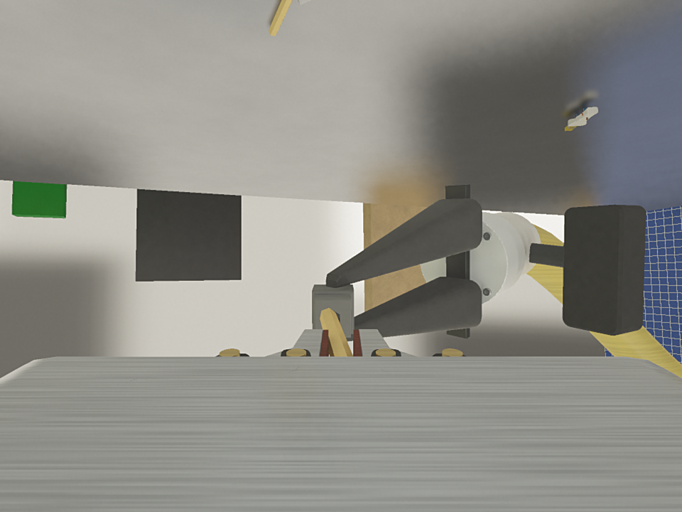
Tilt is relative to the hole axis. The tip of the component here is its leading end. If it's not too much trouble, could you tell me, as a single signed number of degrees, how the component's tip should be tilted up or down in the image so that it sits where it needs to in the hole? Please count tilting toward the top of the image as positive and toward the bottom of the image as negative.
-1.9°
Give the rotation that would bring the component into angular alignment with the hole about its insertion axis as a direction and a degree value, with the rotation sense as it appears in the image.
anticlockwise 10.5 deg
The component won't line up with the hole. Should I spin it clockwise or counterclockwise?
Spin it 10.5° counterclockwise.
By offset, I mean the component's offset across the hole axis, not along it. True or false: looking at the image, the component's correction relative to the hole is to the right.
True
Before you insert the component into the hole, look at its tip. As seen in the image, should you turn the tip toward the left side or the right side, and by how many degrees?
The right side, 7.1 degrees
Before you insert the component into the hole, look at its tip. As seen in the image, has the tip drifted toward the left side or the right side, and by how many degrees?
The left side, 7.1 degrees
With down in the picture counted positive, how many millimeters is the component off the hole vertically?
-3 mm
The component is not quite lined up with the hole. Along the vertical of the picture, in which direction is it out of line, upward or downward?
Upward
